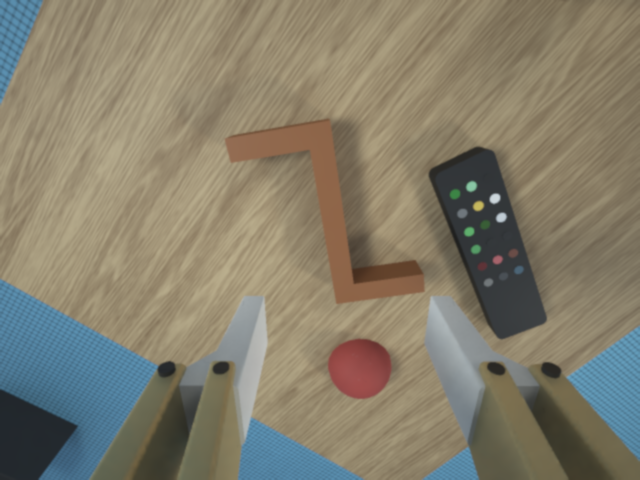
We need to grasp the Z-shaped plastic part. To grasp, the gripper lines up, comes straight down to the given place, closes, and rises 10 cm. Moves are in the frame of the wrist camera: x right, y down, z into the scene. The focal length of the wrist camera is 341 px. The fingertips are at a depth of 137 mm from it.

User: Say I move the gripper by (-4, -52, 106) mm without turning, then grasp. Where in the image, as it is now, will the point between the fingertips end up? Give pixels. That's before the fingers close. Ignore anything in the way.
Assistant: (328, 212)

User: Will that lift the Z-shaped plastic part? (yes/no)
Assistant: yes

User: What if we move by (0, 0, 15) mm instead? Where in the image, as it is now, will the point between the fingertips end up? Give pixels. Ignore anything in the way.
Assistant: (343, 312)

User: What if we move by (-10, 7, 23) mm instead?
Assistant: (322, 324)

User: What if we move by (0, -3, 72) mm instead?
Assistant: (337, 288)

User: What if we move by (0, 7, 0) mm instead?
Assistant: (346, 337)
